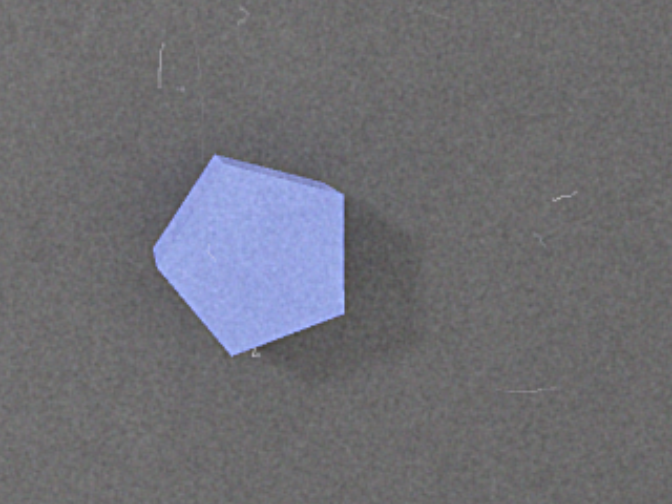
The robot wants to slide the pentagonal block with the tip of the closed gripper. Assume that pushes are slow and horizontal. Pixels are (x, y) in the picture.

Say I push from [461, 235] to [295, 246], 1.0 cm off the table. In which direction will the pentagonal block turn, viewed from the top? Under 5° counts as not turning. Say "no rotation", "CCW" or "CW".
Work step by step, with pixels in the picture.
In the picture, it goes mostly left.
The center of mass is at [253, 251].
The push's line passes through the center of mass.
Pushing left, through the center of mass, slides it with almost no turn.
Answer: no rotation
